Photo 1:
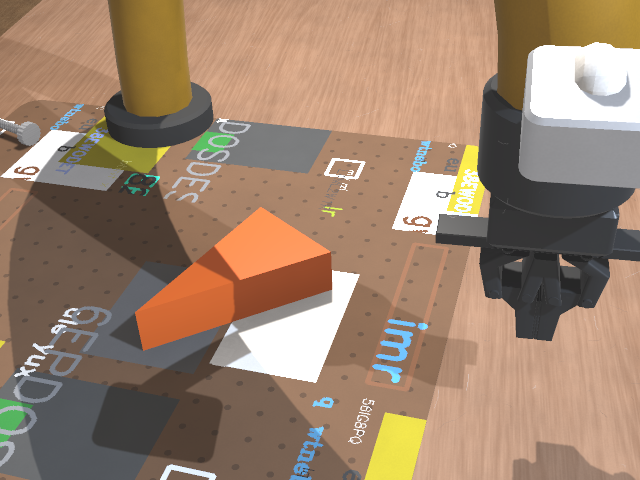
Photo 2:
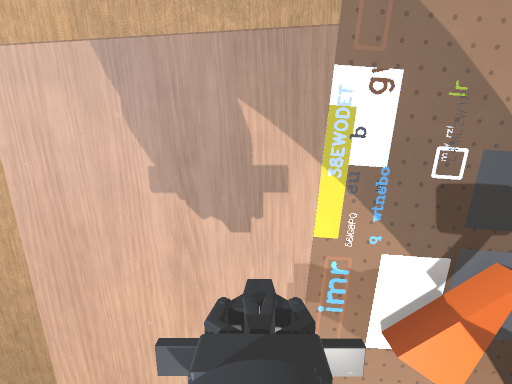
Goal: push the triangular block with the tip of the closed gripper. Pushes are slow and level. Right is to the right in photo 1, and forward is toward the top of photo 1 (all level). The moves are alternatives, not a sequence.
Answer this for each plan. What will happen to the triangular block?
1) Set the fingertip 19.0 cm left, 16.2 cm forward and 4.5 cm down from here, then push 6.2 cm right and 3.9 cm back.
It slides, and turns clockwise by about 45° (seen from above).
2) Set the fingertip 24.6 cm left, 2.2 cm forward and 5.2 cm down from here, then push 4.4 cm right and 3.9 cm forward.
It slides along with almost no turn.
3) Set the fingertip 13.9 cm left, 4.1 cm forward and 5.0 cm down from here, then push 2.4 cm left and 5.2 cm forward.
It slides, and turns clockwise by about 30° (seen from above).
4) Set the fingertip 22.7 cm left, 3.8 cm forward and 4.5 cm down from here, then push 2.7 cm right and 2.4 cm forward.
It slides along with almost no turn.
